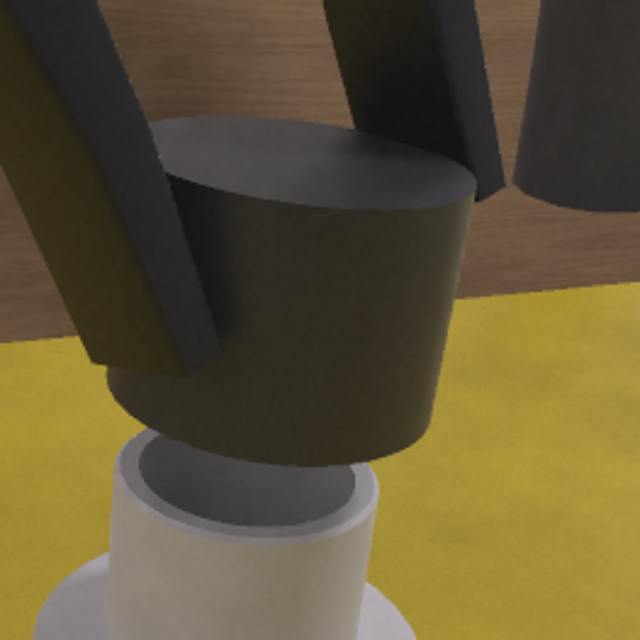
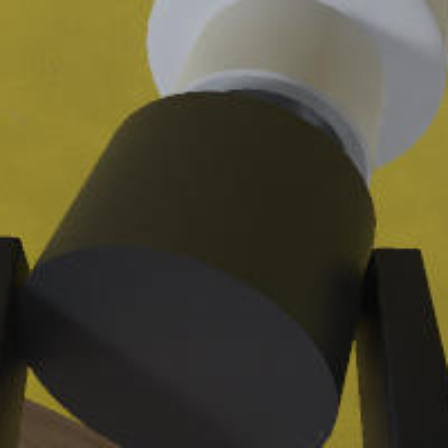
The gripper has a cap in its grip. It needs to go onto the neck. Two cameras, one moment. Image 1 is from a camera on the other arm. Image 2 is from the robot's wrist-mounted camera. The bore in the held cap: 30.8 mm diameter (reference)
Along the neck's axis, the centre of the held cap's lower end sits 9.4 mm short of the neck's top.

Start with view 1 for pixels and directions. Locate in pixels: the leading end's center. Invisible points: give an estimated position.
[268, 391]
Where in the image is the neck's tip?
[247, 469]
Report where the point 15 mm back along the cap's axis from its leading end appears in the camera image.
[287, 257]
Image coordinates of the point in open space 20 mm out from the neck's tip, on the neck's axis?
[265, 298]
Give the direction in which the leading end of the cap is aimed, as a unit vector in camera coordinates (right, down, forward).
[-0.11, 0.92, 0.39]
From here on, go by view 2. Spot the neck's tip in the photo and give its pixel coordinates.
[259, 163]
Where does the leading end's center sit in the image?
[234, 205]
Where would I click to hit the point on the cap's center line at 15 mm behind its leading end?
[198, 295]
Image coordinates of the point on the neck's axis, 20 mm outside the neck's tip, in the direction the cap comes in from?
[223, 274]
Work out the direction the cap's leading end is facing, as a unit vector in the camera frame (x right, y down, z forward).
[0.30, -0.56, 0.77]
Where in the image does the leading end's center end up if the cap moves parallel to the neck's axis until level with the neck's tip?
[250, 157]
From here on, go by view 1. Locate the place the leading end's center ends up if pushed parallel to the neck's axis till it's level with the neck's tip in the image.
[259, 468]
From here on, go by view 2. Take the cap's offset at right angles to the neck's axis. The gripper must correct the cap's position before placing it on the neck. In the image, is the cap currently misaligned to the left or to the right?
To the left
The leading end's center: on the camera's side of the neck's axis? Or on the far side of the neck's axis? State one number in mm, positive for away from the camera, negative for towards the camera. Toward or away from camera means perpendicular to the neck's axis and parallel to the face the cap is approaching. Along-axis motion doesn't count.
-0.5
